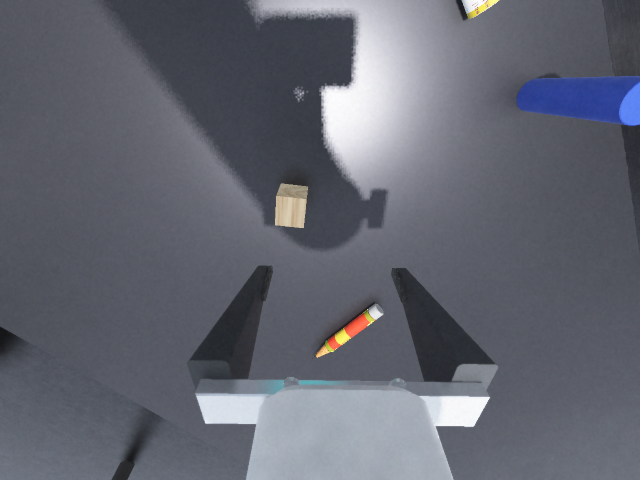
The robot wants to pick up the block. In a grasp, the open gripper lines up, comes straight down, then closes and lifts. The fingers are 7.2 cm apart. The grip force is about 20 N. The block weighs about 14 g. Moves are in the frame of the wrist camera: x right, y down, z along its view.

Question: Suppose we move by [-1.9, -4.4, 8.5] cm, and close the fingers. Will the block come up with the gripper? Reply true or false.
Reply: true

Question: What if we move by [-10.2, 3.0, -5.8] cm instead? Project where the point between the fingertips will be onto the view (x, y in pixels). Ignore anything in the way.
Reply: [82, 362]

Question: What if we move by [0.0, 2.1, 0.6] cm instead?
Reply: [331, 302]

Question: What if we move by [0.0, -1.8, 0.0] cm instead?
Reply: [332, 239]

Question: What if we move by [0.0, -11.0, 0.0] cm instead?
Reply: [332, 88]
